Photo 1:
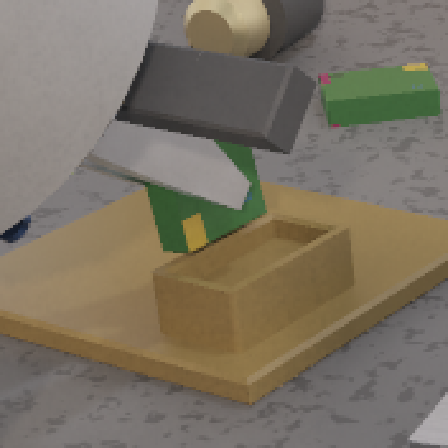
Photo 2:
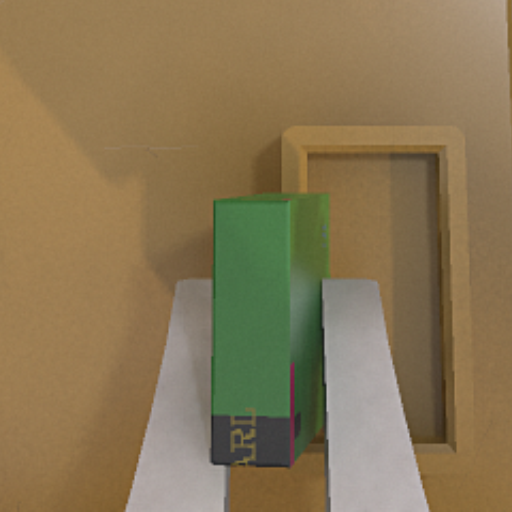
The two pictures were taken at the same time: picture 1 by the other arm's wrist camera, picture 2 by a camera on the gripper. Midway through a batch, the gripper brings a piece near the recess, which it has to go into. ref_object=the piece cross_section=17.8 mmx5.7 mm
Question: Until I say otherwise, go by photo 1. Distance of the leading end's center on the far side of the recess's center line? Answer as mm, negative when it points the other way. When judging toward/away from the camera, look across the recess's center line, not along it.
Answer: +4
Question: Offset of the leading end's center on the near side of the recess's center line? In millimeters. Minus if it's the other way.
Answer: -4
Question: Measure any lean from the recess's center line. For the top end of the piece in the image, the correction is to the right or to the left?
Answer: right
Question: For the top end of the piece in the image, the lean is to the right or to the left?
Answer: left
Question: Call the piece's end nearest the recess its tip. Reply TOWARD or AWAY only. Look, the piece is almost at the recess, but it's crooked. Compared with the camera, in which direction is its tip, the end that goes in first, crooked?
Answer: TOWARD
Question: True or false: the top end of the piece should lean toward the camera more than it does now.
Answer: True
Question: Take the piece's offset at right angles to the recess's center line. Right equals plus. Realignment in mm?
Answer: 5 mm
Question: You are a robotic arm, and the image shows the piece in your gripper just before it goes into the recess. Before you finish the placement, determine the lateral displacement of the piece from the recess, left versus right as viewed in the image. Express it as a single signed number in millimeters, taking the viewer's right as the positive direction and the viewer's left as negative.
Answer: -5 mm
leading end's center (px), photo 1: (216, 232)
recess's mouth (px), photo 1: (252, 248)
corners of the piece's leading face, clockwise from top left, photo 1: (163, 252), (240, 212), (267, 213), (190, 253)
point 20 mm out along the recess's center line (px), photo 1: (237, 125)
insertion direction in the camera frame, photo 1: [0.04, 0.89, 0.45]
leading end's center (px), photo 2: (297, 301)
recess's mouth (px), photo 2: (375, 295)
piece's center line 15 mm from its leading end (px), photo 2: (269, 319)
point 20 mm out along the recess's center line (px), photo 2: (393, 319)
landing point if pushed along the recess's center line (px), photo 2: (297, 299)
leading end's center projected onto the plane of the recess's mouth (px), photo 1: (217, 241)
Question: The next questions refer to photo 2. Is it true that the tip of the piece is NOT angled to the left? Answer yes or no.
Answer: yes
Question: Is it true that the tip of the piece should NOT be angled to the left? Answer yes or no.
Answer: no
